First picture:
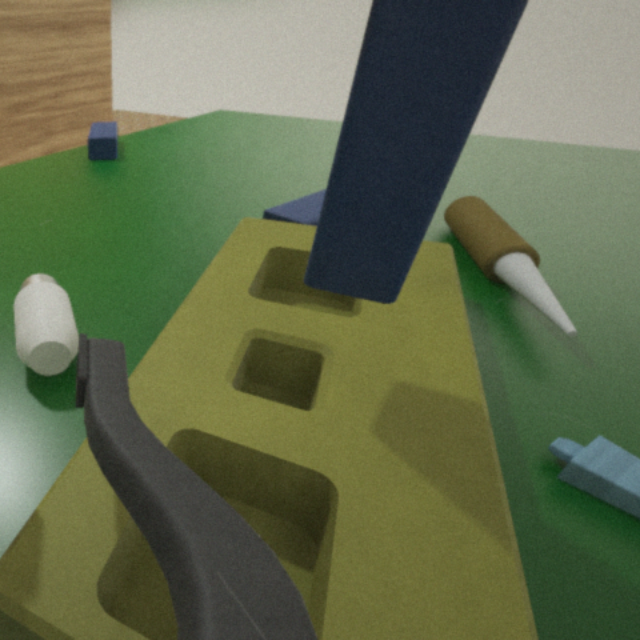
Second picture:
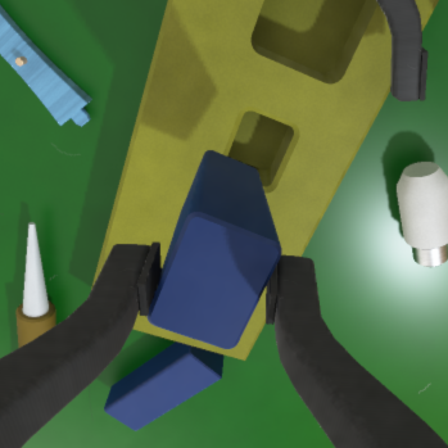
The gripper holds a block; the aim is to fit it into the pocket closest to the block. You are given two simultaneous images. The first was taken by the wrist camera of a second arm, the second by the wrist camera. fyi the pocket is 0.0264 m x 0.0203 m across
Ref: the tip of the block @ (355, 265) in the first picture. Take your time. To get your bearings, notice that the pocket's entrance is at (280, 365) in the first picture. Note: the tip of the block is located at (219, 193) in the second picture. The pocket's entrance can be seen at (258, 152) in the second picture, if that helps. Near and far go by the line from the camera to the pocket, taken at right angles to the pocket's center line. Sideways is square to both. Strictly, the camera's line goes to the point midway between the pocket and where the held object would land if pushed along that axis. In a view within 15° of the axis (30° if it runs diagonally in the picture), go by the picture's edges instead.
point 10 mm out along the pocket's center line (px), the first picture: (288, 334)
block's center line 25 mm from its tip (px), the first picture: (388, 167)
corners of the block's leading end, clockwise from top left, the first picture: (325, 233), (402, 246), (390, 305), (305, 286)
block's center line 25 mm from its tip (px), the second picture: (217, 217)
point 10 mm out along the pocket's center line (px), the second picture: (258, 162)
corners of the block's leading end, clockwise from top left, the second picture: (208, 150), (257, 171), (229, 234), (181, 215)
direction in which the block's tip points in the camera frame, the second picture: [-0.08, -0.35, 0.93]
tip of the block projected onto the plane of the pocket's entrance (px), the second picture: (224, 162)
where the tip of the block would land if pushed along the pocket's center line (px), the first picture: (326, 357)
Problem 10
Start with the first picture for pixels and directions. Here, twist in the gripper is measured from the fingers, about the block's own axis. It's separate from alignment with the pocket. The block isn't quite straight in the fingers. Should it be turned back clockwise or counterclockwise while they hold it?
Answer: It should be turned back counterclockwise, 19 degrees.
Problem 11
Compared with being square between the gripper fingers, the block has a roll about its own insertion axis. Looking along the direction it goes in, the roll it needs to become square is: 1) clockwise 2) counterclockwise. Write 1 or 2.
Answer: 2
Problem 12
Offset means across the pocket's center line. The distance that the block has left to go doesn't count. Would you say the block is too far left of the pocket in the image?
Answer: No
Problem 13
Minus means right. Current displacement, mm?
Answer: -10.4 mm
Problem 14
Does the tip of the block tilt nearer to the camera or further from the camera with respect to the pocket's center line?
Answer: further
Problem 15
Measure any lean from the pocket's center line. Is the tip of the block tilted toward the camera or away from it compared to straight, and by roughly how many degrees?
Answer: Away from the camera, 11°
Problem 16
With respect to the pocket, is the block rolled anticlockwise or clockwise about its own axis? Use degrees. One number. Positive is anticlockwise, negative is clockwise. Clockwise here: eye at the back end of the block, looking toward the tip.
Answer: -2
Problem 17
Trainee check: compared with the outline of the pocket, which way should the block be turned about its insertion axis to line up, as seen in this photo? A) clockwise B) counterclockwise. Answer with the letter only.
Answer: B
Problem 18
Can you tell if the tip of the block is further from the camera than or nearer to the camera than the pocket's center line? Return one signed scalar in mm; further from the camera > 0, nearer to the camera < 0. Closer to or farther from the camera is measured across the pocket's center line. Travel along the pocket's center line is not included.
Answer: 8.5
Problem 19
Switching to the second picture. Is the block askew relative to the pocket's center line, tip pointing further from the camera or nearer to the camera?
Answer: further
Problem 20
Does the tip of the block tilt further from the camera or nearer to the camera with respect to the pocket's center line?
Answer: further
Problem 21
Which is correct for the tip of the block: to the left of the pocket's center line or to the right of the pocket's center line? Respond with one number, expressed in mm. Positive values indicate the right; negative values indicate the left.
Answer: -12.4
